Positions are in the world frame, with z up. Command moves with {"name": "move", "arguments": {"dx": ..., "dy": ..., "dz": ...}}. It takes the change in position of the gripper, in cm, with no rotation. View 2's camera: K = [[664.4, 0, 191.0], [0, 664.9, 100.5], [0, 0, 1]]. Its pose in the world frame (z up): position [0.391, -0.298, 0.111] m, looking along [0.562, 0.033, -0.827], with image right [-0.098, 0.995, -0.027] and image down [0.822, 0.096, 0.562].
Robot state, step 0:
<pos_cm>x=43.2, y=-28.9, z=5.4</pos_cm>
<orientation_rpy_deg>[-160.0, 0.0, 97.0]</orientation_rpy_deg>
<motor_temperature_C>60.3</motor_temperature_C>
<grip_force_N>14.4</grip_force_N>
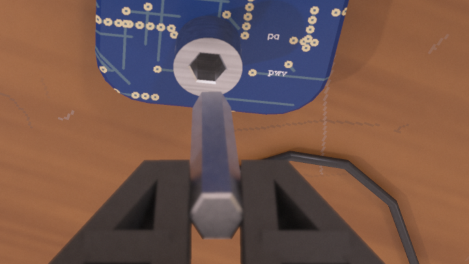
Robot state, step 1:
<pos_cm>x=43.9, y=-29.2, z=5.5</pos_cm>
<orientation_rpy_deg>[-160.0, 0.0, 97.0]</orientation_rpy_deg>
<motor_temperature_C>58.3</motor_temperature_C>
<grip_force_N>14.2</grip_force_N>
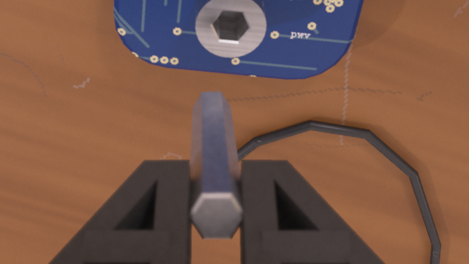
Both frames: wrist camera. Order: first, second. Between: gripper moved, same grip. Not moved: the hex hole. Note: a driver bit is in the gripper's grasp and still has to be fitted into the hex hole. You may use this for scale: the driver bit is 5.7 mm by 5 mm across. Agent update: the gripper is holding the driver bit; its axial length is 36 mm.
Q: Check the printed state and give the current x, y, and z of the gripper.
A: x=43.9, y=-29.2, z=5.5
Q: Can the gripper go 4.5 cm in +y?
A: {"name": "move", "arguments": {"dx": 0.0, "dy": 4.5, "dz": 0.0}}
